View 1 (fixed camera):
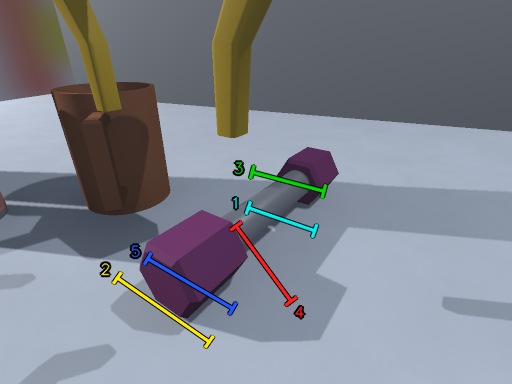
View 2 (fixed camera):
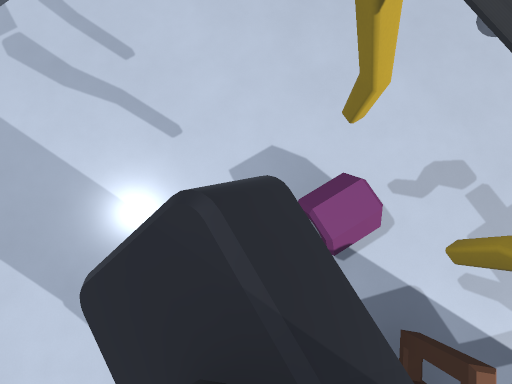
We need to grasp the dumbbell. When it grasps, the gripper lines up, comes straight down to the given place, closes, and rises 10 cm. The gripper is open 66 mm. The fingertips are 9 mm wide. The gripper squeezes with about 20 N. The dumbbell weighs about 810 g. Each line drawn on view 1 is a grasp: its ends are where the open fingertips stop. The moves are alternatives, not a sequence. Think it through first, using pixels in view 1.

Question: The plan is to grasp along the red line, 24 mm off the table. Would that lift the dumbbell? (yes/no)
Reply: Open fingertips: (236, 226) and (291, 301)
Way in: a finger hits the dumbbell at (239, 211).
Answer: no

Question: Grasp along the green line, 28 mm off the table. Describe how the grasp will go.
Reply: Open fingertips: (252, 172) and (323, 191)
Way in: clear.
The fingers overlap it by 4 mm from their tips.
They meet a corner or a slope.
That's too steep for friction to hold.
Answer: It slips out of the fingers as they lift.
